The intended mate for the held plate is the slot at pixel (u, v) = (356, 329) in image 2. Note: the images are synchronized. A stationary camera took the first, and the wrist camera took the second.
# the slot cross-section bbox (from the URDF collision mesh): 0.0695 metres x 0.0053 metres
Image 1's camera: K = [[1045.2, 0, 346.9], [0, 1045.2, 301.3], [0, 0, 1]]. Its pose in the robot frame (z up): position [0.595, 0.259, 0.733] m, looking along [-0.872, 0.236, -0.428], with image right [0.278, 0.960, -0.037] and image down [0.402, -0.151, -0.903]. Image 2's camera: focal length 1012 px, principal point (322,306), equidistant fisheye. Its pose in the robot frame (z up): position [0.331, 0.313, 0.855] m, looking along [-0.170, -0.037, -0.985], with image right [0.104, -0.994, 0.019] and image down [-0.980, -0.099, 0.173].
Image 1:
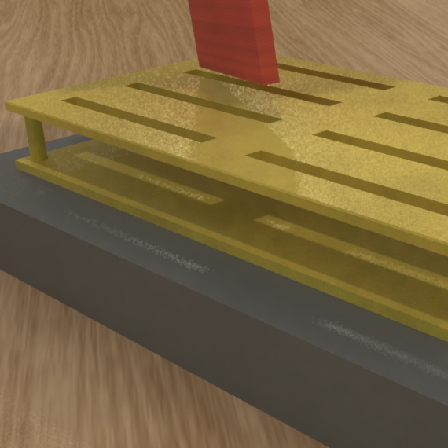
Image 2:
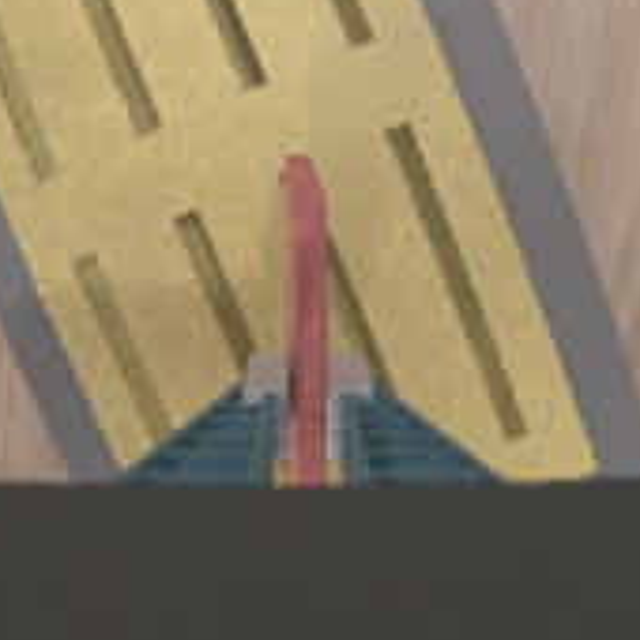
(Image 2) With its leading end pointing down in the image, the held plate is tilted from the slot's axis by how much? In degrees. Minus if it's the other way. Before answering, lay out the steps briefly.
Leading end at (297,330)
30 mm back along its center line: (305,387)
If it were straight, that would be at (297,366)
The difference has a component of 21.6 px down in the image
At about 5.88 px/mm, that's 21.6 / 5.88 = 3.7 mm
Its tail end leans asin(3.7 / 30) = 7° that way, so its leading end points up in the image
Final answer: -7

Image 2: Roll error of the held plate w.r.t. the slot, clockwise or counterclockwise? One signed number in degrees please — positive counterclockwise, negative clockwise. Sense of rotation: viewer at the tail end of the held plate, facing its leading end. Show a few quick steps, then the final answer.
Across its leading end, its midline runs from (285,330) to (310,330)
Matched to the slot, that would run from (286,335) to (309,326)
So it's rolled about 22° clockwise
Final answer: -22

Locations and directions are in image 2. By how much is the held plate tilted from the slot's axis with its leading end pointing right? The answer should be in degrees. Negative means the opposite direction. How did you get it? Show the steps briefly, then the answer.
Leading end at (297,330)
30 mm back along its center line: (305,387)
If it were straight, that would be at (297,366)
The difference has a component of 8.7 px right
At about 6.06 px/mm, that's 8.7 / 6.06 = 1.4 mm
Its tail end leans asin(1.4 / 30) = 3° that way, so its leading end points left
Final answer: -3

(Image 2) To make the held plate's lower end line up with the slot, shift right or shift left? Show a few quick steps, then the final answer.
Leading end at (297,330), slot at (356,329)
Gap along the axis ≈ 6.9 mm
Pushed straight in, it lands at (298,323)
Its miss has a component of 58.4 px left
Scale that way ≈ 4.99 px/mm
Offset = 58.4 / 4.99 = 11.7 mm
Final answer: right
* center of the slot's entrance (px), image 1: (198,101)
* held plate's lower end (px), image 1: (235,74)
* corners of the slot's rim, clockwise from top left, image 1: (123,85), (138,82), (283,119), (268,123)
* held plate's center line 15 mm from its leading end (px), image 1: (227,21)
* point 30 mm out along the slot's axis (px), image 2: (365,364)
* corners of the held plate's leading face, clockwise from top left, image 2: (284,153), (310,153), (310,488), (287,489)
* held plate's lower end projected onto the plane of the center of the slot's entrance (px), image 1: (237,97)

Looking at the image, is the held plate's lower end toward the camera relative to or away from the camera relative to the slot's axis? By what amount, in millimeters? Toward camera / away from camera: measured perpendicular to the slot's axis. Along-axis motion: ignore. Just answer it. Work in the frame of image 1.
away, 1.7 mm

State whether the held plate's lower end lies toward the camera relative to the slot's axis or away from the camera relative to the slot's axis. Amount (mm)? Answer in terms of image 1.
away, 1.7 mm
